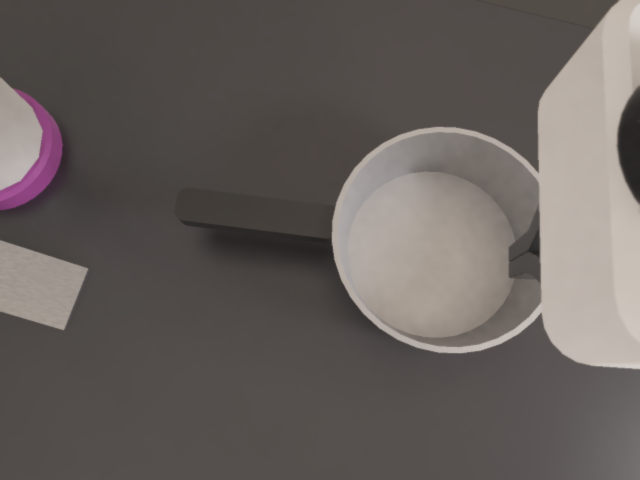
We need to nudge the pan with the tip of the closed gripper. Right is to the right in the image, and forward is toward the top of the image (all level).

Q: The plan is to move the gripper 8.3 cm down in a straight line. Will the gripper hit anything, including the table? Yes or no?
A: No
